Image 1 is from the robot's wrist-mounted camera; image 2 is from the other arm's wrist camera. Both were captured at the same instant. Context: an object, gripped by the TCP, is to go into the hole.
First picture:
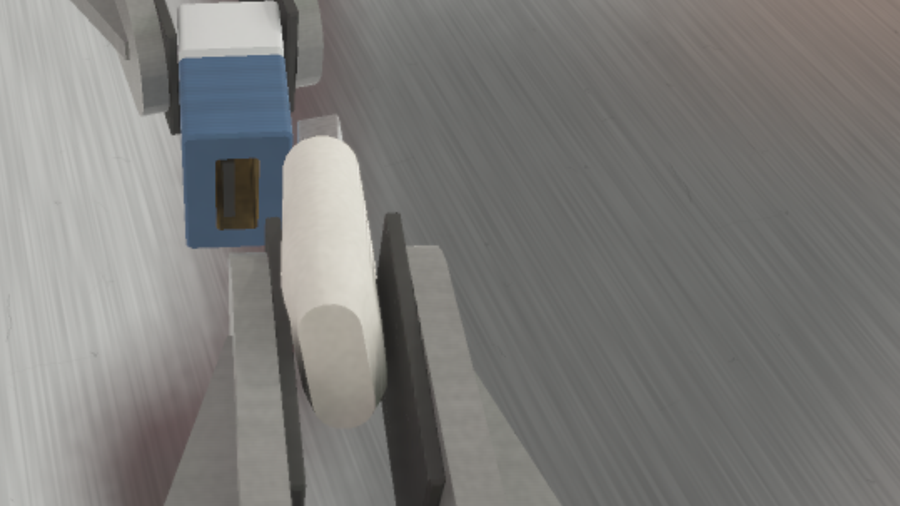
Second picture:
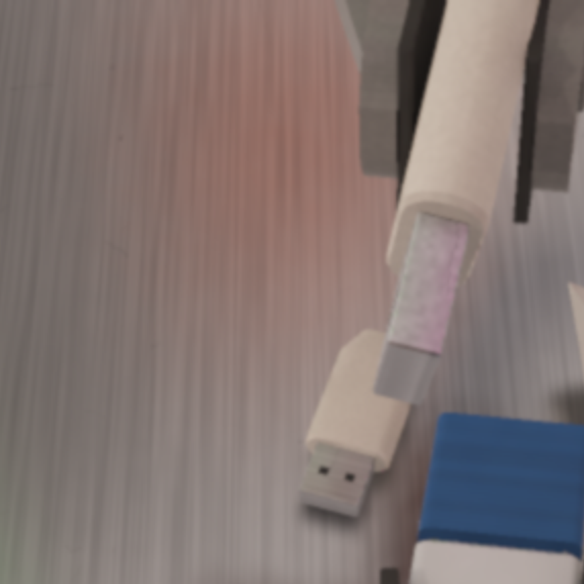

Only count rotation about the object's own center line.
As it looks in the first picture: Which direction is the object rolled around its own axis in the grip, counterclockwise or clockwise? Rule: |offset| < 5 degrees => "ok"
Counterclockwise
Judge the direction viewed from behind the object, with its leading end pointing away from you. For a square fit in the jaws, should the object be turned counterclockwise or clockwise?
Clockwise
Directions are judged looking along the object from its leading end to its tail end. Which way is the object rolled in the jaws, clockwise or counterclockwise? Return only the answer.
Clockwise
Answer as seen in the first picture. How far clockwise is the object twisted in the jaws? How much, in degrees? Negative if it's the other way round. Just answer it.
-10
